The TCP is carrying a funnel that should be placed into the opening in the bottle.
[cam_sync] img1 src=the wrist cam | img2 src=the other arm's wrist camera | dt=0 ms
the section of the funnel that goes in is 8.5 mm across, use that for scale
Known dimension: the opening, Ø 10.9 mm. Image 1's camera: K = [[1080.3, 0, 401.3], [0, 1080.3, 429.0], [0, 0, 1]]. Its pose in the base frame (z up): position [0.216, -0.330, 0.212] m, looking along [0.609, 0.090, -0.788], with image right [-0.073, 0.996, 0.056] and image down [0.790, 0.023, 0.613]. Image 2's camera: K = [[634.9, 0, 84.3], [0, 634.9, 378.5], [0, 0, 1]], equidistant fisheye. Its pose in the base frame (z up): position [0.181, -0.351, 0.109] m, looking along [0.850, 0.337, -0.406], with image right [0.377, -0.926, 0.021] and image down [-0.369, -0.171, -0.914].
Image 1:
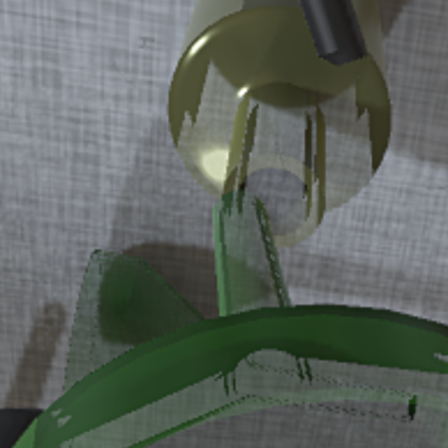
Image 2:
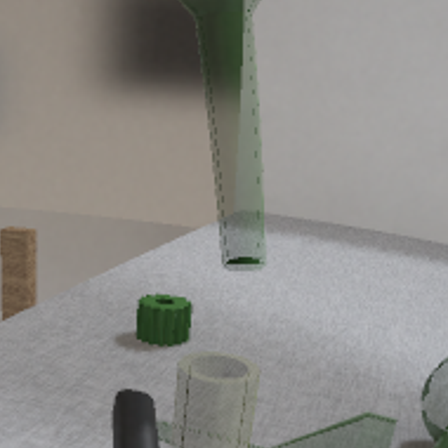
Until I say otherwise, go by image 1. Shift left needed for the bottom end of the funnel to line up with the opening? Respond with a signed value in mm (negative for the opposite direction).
-4
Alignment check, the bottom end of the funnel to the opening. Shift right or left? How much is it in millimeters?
4 mm right
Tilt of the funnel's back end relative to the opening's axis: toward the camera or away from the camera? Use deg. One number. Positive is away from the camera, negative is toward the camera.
-4
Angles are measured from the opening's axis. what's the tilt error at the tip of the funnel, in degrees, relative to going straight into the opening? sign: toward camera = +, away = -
-4°
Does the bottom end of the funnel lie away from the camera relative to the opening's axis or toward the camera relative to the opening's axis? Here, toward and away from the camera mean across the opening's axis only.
toward
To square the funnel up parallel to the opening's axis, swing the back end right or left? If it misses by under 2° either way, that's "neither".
left
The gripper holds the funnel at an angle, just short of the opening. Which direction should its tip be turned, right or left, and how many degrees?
Right, 7 degrees
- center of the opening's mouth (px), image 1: [273, 202]
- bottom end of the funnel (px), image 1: [239, 215]
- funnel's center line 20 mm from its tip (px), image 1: [252, 289]
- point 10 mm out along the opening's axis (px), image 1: [271, 234]
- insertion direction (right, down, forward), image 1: [-0.06, -0.61, 0.79]
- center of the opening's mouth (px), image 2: [219, 366]
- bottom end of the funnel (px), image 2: [243, 266]
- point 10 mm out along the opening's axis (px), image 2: [224, 313]
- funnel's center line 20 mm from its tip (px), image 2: [235, 138]
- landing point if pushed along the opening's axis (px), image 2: [230, 387]
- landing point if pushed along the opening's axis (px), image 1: [248, 147]
